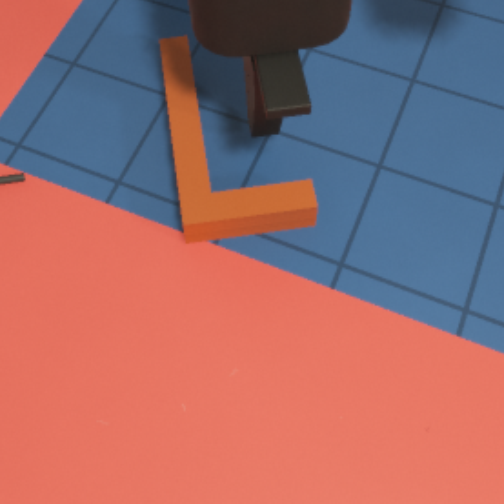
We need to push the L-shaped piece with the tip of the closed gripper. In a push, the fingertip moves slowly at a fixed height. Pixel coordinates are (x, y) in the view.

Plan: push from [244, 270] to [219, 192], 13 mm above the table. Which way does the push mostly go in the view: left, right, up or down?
up

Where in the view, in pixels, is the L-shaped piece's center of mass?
[208, 155]

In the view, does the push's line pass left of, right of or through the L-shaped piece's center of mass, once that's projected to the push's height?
Through it

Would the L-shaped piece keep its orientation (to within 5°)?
Yes
